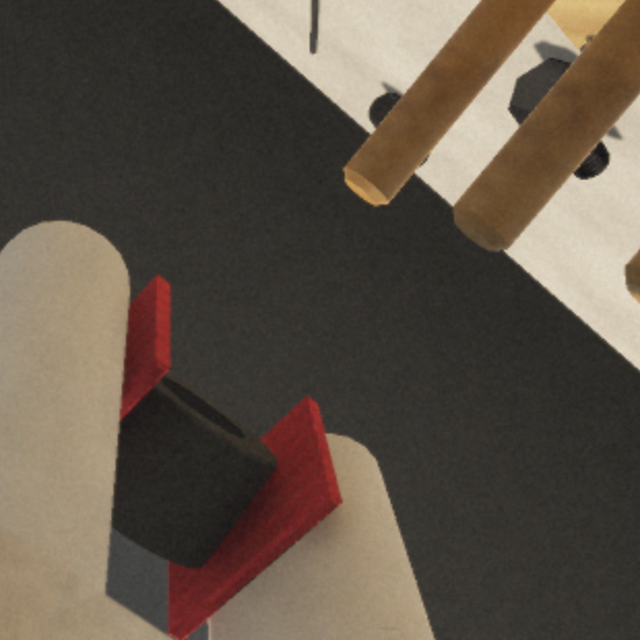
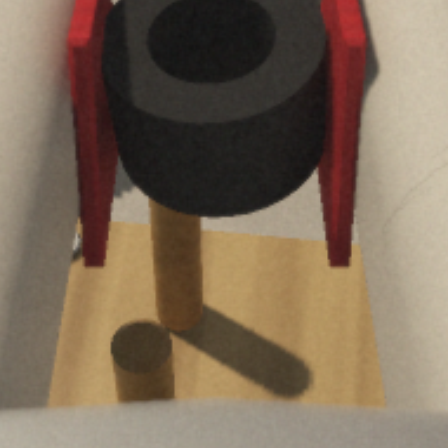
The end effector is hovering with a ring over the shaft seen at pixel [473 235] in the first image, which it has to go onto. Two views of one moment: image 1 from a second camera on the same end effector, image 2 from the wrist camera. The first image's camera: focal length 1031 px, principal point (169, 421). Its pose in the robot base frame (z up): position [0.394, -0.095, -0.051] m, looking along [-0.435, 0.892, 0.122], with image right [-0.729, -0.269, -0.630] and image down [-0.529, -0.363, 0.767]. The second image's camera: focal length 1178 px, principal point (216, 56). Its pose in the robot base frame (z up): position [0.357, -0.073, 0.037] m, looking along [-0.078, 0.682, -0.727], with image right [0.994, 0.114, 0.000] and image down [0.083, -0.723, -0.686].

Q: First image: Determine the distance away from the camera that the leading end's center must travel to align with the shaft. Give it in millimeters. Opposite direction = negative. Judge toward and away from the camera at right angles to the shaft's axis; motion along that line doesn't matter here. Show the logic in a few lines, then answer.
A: The first image: leading end at (201, 406), shaft at (473, 235)
The second image: leading end at (221, 134), shaft at (141, 340)
Let g be the gap along the axis, d the offset away from the first image's camera, and s the offset to the right in the first image
s ≈ -9.2 mm
In the first image it looks 27.4 mm out along the axis: 0.98 g + 0.19 d + 0.01 s = 27.4
In the second image it looks 16.7 mm out along the axis: 0.5 g + 0.83 d - 0.24 s = 16.7
Solving: g = 27.9 mm, d = 0.6 mm
So: -0.6
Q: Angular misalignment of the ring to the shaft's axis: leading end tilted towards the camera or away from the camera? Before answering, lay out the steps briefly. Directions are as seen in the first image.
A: If it were straight, the ring would be seen about 95° from end-on
It's seen about 97° from end-on
Its rear end leans 97 - 95 = 2° away from the camera, so its leading end points towards the camera
So: Towards
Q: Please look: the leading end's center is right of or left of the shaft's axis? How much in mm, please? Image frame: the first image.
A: 9.2 mm left
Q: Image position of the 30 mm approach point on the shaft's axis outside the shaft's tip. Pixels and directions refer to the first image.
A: (261, 487)
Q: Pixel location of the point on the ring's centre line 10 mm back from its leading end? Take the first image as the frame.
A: (141, 490)
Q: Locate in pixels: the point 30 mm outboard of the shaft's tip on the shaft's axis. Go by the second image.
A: (124, 157)
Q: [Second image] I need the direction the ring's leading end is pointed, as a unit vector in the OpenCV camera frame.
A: [0.07, 0.69, 0.72]
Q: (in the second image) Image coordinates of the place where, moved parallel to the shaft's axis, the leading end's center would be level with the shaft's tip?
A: (221, 304)
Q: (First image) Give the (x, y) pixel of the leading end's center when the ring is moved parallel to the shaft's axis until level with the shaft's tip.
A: (393, 173)
